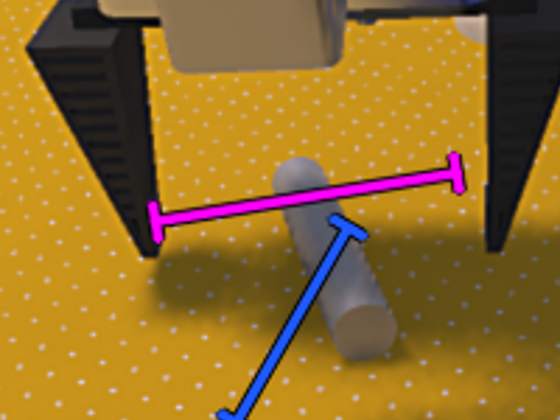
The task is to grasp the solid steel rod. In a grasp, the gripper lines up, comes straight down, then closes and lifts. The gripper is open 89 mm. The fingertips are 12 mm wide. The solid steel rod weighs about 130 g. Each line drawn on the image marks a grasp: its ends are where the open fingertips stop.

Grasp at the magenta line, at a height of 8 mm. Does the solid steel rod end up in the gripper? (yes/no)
yes
